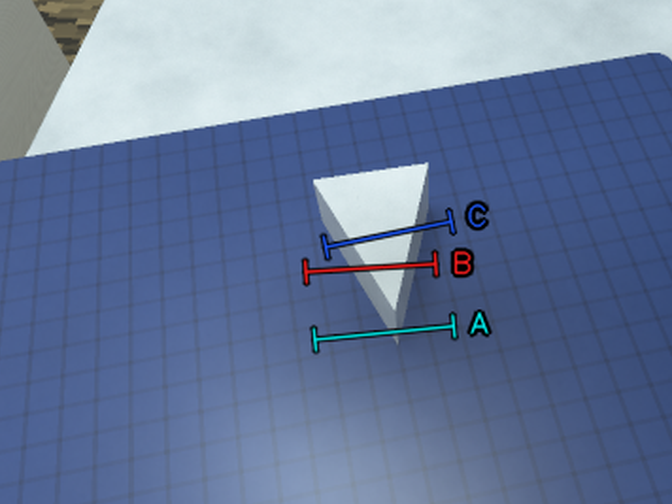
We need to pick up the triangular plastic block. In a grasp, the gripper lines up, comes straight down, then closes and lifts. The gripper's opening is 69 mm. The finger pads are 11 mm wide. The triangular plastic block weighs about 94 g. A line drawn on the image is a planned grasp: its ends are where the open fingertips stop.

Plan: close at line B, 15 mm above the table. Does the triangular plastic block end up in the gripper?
Yes
